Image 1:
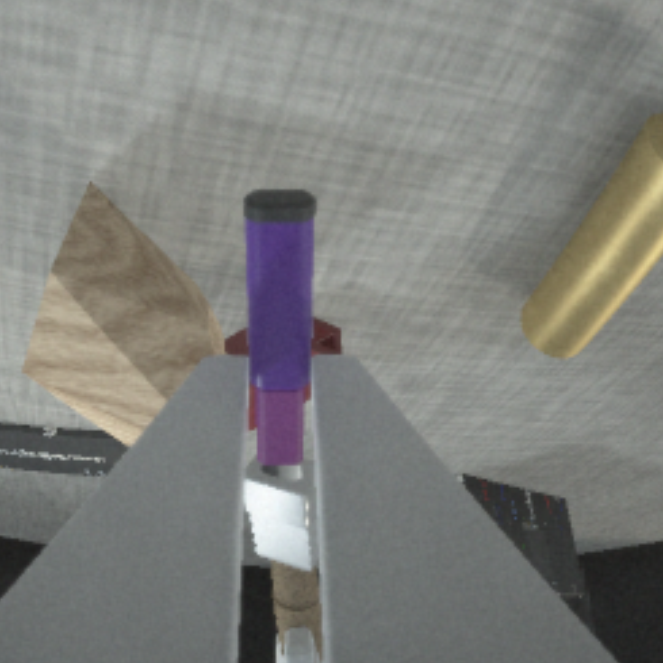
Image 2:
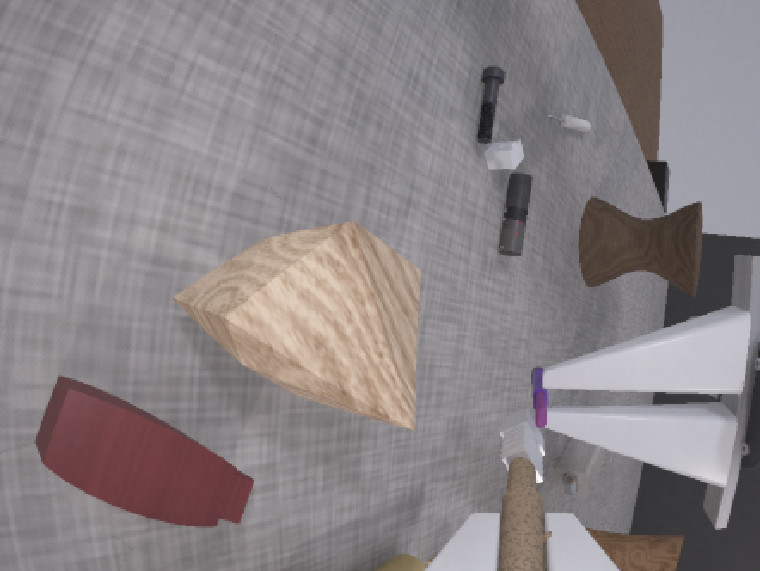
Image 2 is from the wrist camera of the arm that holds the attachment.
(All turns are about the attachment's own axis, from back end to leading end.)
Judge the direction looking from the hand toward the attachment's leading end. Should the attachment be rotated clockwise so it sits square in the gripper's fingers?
Yes
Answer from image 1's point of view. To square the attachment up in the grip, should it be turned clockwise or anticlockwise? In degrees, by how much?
27° anticlockwise
